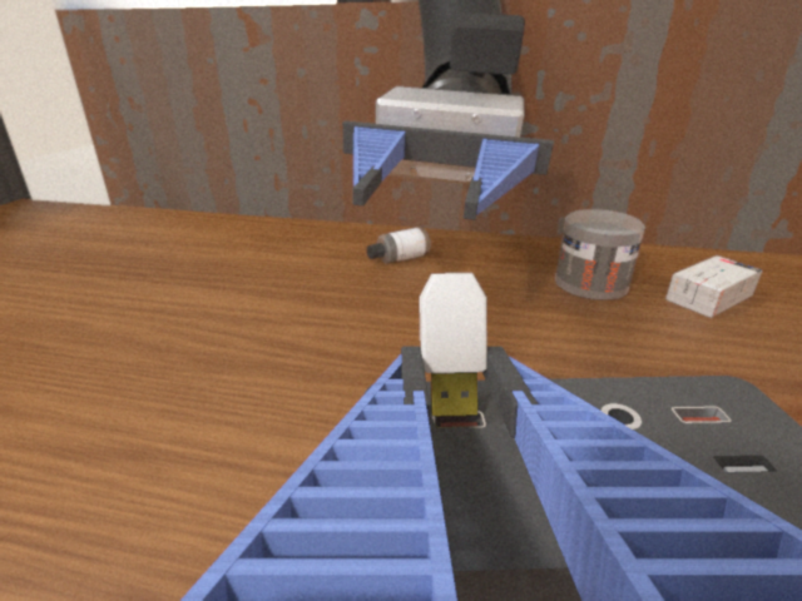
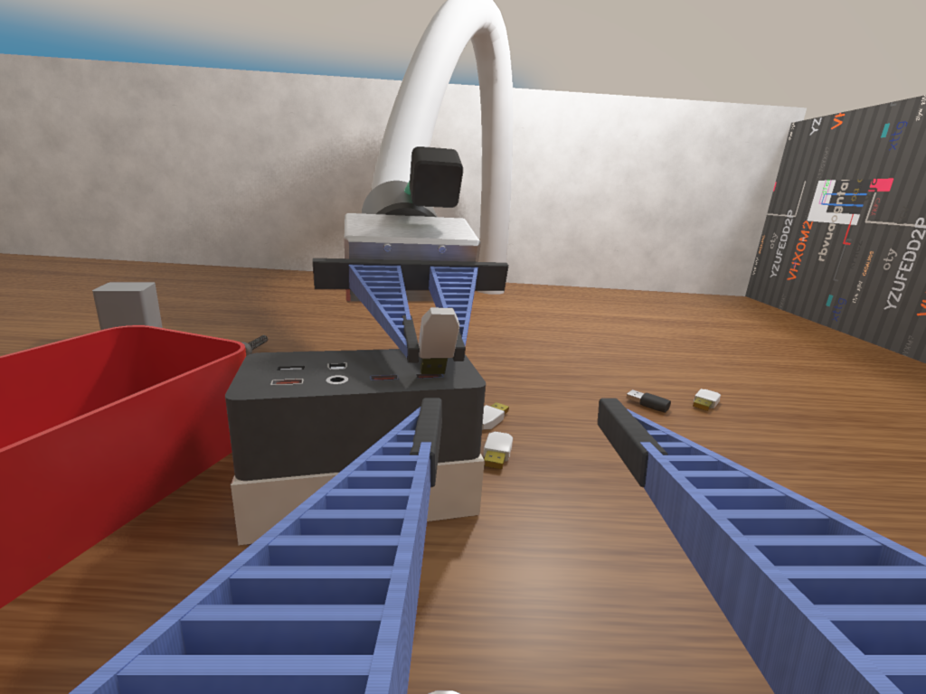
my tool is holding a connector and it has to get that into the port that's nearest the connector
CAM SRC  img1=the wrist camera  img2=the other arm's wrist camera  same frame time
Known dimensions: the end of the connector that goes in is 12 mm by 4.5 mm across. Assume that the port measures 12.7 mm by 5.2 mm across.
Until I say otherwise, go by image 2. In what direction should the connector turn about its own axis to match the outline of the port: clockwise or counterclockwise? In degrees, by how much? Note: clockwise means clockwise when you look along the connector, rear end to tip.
2° counterclockwise

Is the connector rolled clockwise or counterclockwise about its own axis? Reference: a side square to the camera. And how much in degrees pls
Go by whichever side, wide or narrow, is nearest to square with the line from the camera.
14° counterclockwise

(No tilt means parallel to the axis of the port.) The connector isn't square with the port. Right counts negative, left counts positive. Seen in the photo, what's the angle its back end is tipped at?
-5°

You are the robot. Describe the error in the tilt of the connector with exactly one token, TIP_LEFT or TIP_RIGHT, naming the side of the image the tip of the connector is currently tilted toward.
TIP_LEFT

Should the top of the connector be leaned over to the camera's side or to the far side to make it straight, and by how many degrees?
To the far side, 21 degrees.

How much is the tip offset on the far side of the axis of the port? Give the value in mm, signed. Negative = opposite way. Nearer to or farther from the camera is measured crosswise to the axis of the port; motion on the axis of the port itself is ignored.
+0.2

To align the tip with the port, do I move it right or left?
left

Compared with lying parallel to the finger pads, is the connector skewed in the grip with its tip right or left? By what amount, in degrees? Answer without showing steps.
2° left
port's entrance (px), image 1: (458,419)
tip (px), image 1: (454,412)
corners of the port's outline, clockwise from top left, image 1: (434,413), (480,412), (484,426), (436,427)
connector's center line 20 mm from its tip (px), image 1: (452,338)
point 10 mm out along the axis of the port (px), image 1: (461,390)
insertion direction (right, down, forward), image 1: [0.00, 0.89, 0.46]
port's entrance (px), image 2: (429,375)
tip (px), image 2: (432,371)
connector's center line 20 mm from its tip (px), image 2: (437,340)
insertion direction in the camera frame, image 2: [-0.06, 0.94, 0.33]
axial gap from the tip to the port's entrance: 2.3 mm
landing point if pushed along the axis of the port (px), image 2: (432,375)
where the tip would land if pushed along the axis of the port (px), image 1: (453,419)

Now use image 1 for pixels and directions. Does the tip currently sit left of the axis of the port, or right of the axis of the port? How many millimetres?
1.4 mm left
